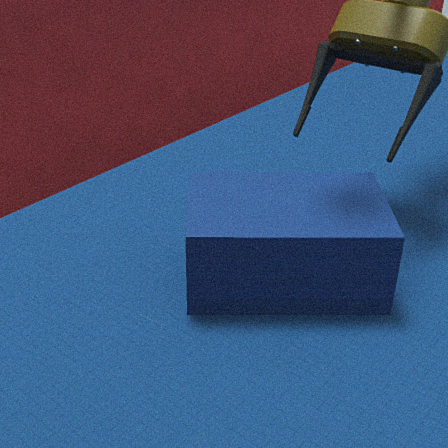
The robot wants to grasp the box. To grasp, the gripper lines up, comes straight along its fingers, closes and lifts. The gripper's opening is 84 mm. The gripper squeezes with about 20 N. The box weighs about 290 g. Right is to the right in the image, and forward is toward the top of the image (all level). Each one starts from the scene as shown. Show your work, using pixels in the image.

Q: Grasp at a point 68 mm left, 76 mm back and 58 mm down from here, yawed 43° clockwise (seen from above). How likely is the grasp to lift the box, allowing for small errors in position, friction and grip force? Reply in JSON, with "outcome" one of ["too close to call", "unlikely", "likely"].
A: Open fingertips: (248, 226) and (275, 284)
Their height above the table: 33 mm
Way in: a finger hits the box at (297, 182).
Answer: {"outcome": "unlikely"}

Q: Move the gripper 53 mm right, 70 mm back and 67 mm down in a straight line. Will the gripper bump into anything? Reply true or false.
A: Path of the gripper's tip: (340, 148) to (410, 259)
Height above the table: 91 mm to 24 mm
After 46 mm, a finger hits the box at (323, 178).
Answer: true
